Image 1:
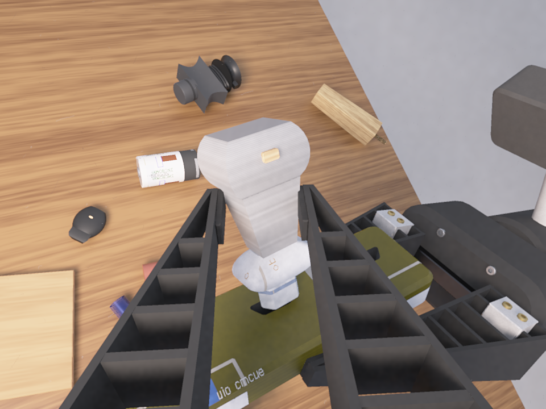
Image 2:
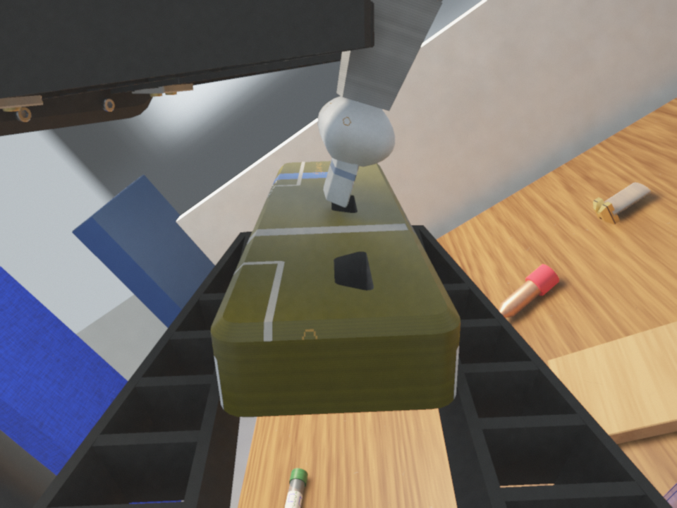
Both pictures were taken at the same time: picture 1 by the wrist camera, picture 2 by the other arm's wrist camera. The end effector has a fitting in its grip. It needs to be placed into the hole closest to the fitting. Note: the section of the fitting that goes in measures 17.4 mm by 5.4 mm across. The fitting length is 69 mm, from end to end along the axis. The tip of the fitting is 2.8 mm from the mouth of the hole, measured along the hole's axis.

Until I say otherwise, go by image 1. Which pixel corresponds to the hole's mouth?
(273, 302)

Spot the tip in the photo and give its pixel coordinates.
(283, 300)

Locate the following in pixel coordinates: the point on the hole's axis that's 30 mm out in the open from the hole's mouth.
(272, 250)

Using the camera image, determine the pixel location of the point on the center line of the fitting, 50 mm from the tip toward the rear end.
(258, 183)

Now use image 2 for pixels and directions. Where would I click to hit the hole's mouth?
(343, 203)

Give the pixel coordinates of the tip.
(333, 196)

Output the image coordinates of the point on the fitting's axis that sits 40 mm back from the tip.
(379, 41)

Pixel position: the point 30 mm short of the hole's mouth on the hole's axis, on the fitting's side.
(340, 89)

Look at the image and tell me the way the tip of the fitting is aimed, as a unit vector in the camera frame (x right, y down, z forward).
[-0.28, 0.90, 0.33]

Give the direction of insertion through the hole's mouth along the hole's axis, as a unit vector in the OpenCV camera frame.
[0.03, 0.93, 0.36]

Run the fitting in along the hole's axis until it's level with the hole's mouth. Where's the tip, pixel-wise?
(334, 206)

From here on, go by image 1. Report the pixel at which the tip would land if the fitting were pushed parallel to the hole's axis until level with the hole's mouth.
(283, 304)

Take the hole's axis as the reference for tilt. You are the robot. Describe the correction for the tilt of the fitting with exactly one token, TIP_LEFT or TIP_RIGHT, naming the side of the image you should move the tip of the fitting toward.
TIP_LEFT

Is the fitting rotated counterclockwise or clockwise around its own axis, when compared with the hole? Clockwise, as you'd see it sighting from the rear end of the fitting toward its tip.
Counterclockwise

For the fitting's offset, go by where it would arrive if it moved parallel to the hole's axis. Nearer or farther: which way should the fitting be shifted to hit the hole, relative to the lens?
Farther

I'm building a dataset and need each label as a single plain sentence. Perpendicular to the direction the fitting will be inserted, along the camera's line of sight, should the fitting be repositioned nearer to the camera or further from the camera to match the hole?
It should be repositioned further from the camera.

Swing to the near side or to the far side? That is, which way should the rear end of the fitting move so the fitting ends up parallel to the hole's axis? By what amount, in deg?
Near side, 16°

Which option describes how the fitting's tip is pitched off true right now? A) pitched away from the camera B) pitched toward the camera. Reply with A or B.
B

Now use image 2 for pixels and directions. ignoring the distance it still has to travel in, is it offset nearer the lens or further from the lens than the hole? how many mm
nearer the lens, 3 mm

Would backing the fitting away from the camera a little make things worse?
No
